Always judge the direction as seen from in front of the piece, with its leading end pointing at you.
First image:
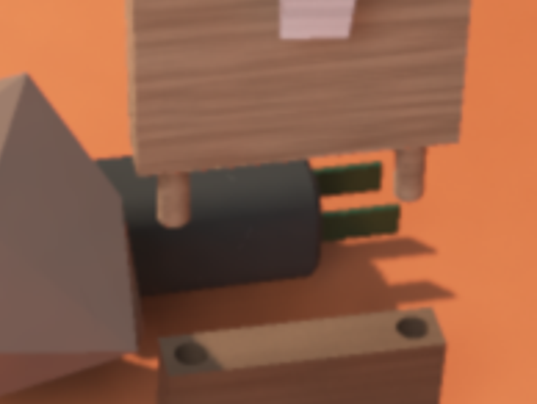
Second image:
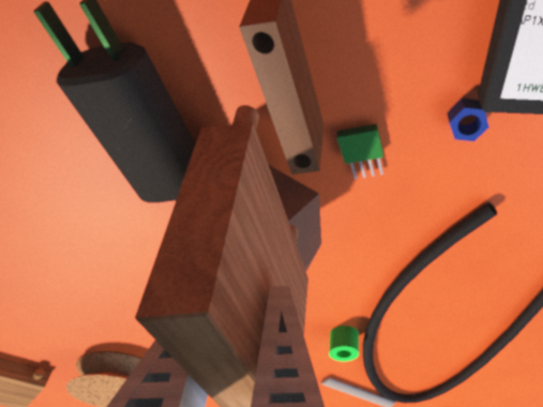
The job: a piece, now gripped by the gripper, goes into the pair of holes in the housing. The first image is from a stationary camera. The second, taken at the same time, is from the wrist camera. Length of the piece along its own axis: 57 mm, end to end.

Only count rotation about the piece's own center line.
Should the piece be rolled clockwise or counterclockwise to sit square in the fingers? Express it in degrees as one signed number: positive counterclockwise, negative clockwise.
5.6
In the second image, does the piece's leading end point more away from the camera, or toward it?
Away
